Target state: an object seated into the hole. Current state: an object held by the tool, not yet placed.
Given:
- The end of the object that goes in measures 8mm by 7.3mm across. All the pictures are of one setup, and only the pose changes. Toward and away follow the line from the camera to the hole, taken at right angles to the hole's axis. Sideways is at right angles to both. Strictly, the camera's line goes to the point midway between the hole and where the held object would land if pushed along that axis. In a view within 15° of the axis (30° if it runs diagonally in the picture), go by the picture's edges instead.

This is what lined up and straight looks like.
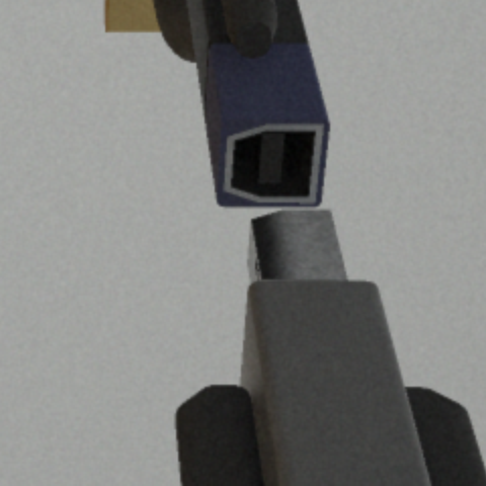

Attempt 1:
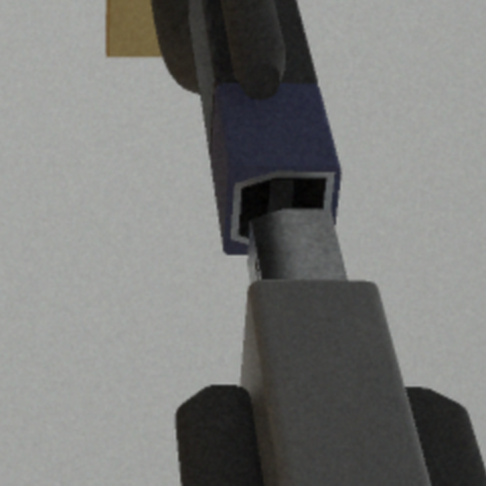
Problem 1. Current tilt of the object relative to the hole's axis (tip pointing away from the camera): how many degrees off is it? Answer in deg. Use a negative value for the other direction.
0.0
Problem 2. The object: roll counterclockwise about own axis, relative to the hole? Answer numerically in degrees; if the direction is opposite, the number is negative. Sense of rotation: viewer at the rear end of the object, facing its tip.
0.0
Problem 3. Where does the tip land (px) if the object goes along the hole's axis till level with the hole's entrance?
(281, 211)

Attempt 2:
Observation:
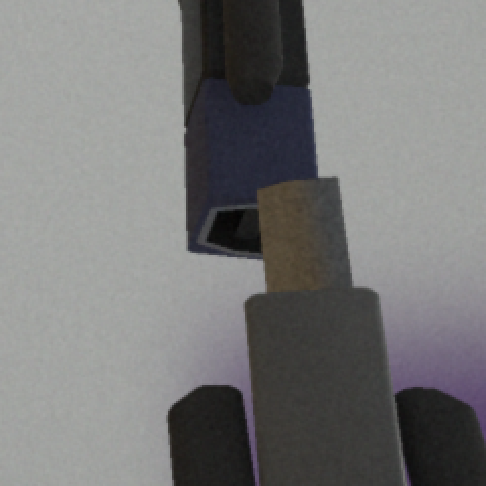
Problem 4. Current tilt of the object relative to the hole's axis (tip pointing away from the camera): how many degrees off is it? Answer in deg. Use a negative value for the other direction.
-0.7
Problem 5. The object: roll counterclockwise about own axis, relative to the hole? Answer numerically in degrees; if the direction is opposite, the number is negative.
16.9
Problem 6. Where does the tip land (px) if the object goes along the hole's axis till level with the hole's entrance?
(298, 196)

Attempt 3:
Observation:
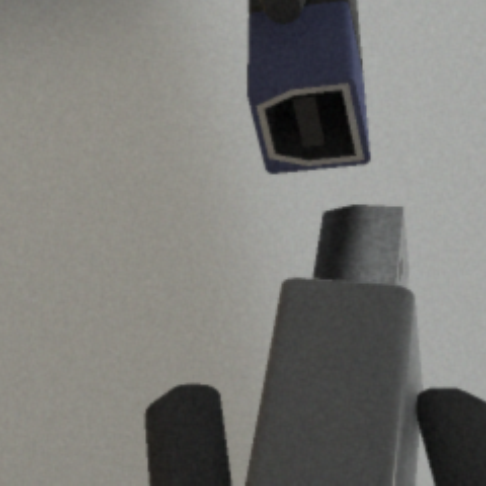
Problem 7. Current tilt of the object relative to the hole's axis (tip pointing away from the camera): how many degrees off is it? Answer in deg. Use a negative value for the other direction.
-1.5
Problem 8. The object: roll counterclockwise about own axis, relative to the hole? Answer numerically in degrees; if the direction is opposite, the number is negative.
-4.3
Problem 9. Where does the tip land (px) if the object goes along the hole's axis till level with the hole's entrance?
(358, 136)

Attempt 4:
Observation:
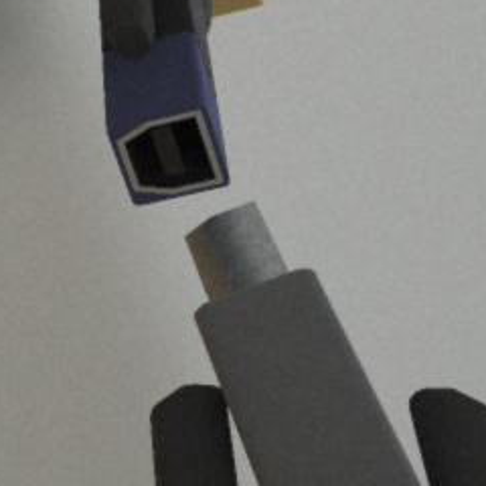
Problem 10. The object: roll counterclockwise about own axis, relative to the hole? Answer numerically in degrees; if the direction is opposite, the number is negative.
0.5
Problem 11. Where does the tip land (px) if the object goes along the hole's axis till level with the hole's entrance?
(211, 135)

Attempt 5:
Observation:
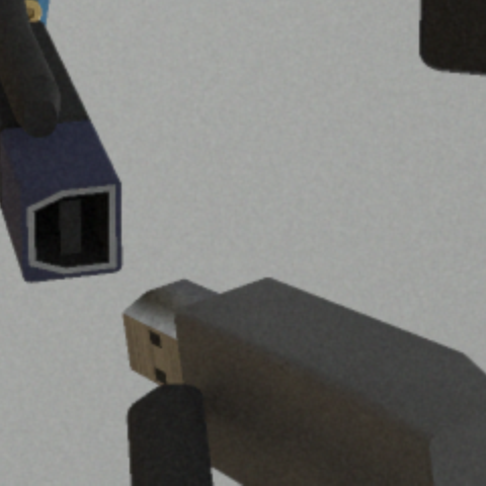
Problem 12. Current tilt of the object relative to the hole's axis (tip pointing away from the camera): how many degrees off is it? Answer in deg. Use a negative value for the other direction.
9.6
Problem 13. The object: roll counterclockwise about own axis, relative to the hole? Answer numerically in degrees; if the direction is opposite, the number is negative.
1.8
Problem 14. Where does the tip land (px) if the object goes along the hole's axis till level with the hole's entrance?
(116, 237)

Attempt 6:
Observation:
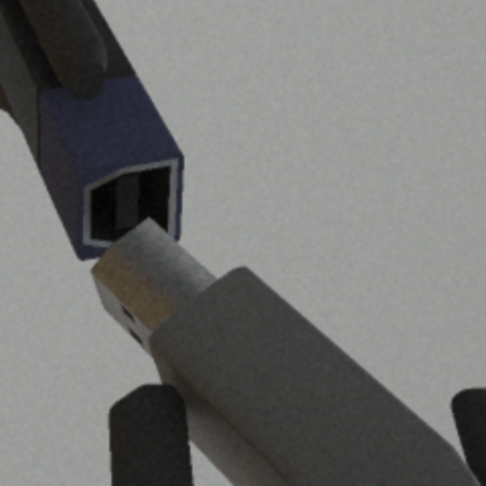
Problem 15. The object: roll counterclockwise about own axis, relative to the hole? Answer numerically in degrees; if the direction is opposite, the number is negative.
16.1
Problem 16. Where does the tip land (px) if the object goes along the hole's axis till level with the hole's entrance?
(107, 227)

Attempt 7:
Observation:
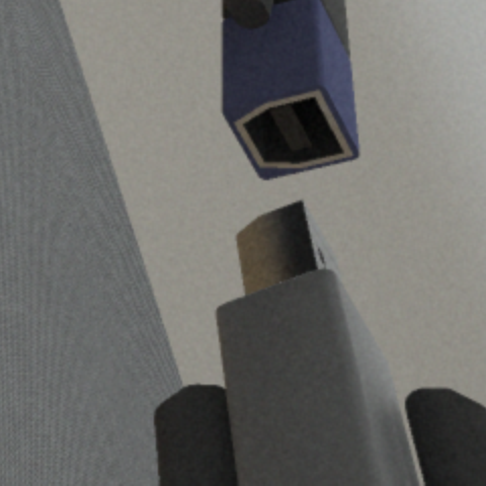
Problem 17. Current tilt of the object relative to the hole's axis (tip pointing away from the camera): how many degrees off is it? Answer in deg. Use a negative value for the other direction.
8.5
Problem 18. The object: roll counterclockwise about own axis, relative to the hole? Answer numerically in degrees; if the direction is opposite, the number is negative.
2.3
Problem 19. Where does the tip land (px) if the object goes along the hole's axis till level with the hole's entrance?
(278, 140)
